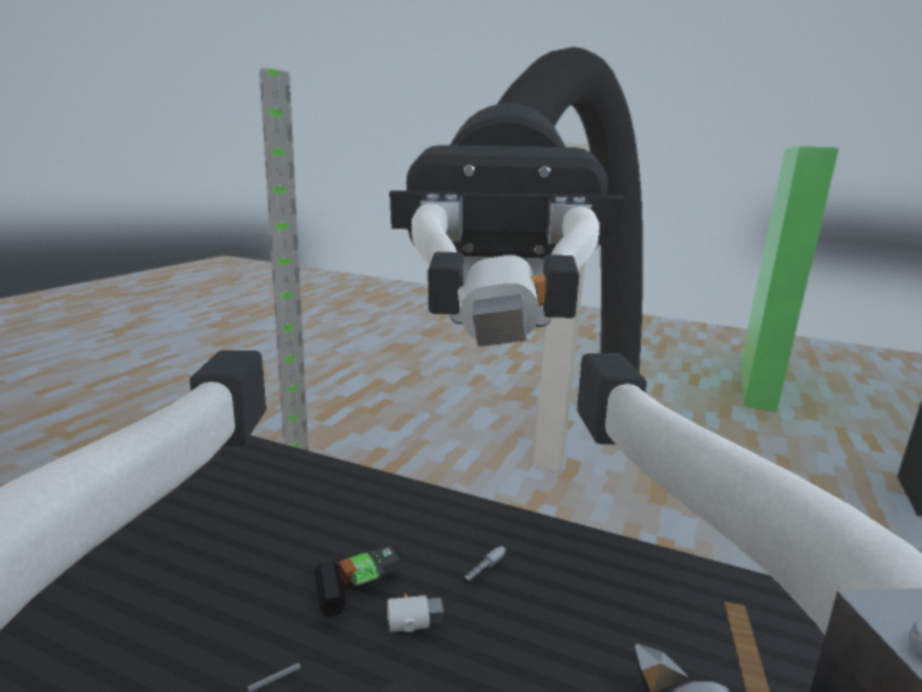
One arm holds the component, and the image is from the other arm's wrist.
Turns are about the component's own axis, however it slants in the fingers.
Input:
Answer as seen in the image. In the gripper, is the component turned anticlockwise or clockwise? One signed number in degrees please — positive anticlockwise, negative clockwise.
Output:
10
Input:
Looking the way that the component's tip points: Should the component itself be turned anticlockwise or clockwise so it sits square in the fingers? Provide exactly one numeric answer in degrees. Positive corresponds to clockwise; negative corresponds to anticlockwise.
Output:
-10
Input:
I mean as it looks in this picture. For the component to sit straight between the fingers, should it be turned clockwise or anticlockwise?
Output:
Clockwise
